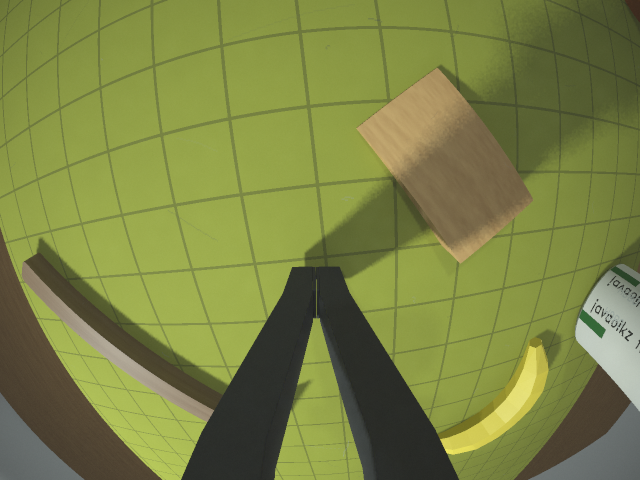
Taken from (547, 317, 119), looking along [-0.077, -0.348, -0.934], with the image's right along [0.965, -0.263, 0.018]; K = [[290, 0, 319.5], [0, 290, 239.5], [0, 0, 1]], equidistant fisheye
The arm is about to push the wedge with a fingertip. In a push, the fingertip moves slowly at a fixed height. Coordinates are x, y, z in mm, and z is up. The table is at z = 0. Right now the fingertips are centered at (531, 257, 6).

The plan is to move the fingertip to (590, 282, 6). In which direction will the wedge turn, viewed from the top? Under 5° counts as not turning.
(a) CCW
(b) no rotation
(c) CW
b

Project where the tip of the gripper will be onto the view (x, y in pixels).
(433, 193)

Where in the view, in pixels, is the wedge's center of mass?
(458, 177)
